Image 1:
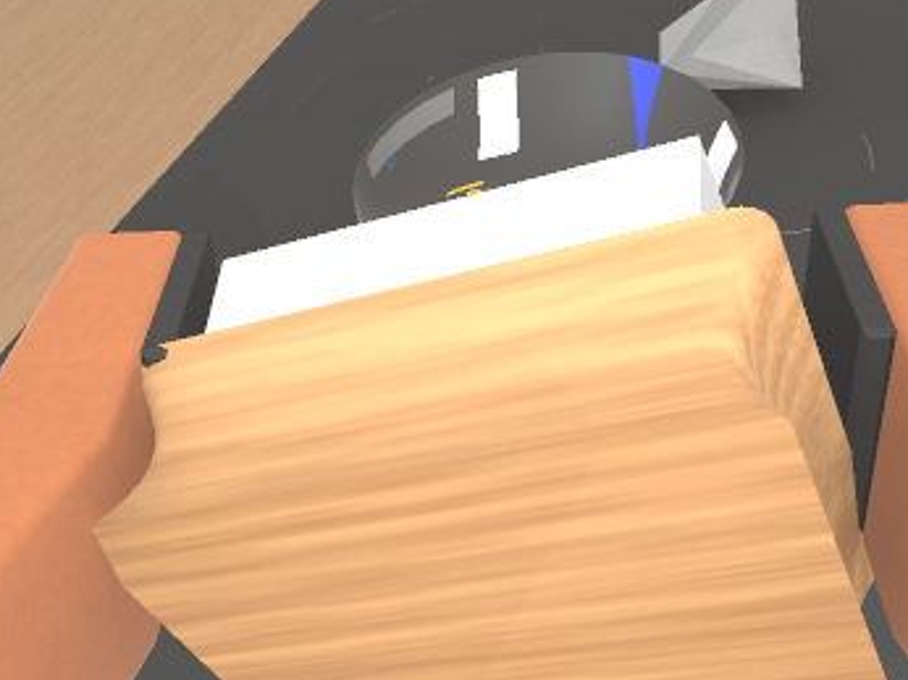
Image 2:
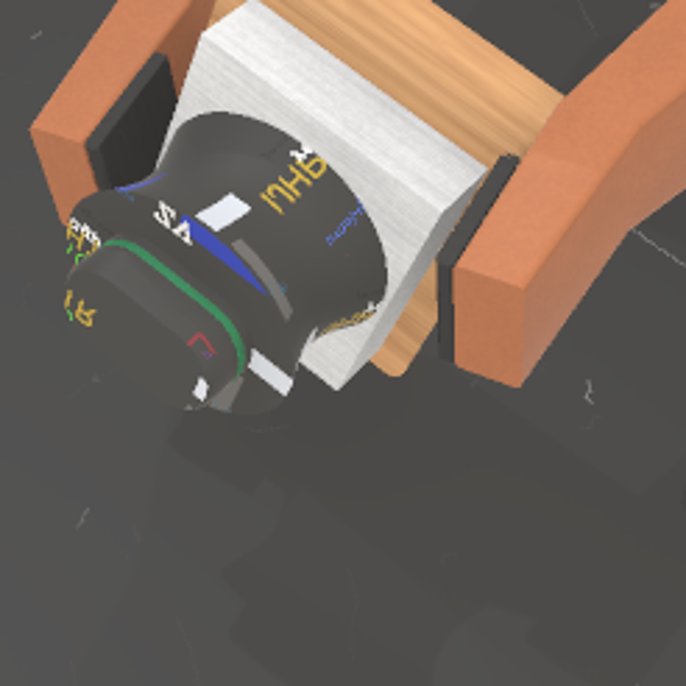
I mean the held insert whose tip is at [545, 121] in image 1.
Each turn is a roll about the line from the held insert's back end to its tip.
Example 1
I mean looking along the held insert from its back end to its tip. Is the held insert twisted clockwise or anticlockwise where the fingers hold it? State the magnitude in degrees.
20.0° anticlockwise
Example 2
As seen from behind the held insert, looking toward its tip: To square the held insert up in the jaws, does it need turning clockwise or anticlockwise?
clockwise
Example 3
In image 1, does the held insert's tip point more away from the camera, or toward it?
away
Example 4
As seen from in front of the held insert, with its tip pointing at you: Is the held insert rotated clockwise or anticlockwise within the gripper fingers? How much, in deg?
20.0° clockwise
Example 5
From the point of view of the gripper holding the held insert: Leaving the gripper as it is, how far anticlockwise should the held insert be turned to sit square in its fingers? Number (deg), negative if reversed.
-20.0
